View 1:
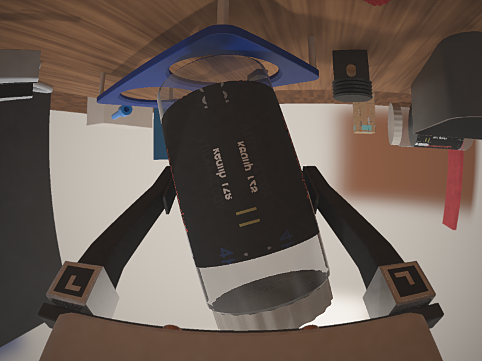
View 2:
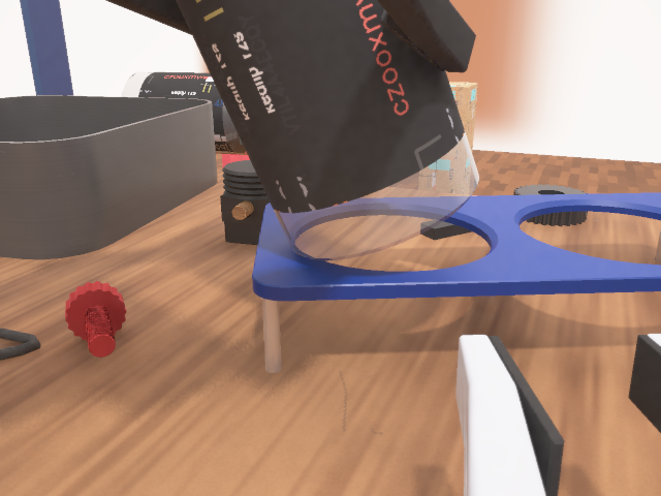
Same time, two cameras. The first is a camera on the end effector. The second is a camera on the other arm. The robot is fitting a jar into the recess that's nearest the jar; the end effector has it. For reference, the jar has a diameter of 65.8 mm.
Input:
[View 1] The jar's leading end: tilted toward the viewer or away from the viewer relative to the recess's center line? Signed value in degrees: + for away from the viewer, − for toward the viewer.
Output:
17
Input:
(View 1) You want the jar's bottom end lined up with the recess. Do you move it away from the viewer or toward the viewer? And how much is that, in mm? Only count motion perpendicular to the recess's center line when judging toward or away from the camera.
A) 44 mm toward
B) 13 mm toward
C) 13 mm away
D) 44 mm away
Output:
C
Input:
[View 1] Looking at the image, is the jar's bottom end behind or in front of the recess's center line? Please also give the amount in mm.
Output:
13 mm in front
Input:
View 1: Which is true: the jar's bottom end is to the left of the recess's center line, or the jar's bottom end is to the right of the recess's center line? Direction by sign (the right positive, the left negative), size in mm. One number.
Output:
-7
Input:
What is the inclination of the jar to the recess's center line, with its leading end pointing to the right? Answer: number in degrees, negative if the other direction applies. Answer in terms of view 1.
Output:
-14
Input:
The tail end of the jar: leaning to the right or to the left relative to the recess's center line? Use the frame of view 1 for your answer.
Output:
Right
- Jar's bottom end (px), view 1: [212, 87]
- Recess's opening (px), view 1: [223, 75]
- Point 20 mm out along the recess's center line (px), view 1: [223, 105]
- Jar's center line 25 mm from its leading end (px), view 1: [222, 125]
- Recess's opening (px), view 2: [391, 231]
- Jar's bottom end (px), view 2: [383, 212]
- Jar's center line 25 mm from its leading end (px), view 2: [356, 143]
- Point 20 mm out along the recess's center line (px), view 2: [393, 177]
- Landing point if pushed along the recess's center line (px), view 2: [382, 245]
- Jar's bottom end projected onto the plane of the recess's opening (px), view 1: [212, 69]
